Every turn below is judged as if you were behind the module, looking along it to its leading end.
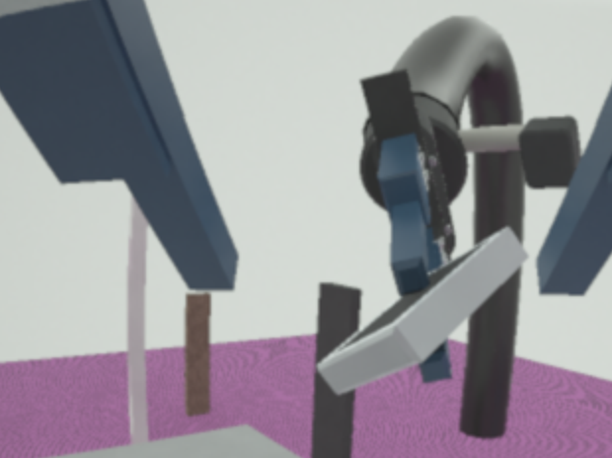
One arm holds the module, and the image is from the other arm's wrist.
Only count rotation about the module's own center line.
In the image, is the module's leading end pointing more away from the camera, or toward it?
toward

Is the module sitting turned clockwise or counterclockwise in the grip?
clockwise

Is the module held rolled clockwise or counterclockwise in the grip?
clockwise
